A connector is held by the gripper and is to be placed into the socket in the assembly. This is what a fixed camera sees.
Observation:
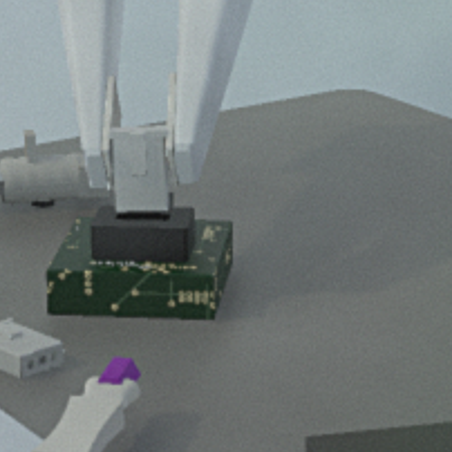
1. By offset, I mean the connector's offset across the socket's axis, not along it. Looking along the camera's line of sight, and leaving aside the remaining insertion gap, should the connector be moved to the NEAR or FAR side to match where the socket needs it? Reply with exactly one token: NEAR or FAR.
FAR
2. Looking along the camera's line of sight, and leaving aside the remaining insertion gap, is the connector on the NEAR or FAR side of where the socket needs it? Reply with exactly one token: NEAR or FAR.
NEAR
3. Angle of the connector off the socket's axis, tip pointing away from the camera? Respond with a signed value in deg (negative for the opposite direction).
-4
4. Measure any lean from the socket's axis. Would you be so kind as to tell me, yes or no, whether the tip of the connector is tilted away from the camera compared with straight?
No
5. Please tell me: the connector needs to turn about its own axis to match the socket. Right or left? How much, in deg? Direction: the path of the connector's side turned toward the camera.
3° left
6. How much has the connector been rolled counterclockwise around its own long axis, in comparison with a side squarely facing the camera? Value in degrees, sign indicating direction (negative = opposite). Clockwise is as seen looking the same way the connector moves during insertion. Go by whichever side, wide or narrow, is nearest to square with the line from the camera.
-7
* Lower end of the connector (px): (142, 208)
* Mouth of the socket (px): (143, 216)
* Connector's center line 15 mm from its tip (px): (139, 159)
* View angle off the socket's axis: 72°
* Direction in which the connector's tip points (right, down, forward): [0.06, 0.99, 0.08]
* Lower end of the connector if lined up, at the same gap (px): (142, 202)
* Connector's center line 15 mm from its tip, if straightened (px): (141, 160)
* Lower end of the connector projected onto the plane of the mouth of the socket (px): (143, 223)
